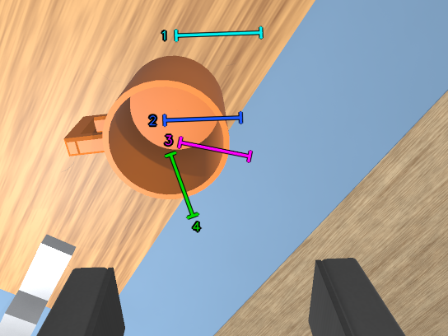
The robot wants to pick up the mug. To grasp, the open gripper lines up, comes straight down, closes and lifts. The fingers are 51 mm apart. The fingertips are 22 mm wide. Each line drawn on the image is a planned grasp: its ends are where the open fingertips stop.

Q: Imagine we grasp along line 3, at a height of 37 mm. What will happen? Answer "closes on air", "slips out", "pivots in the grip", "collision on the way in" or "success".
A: success
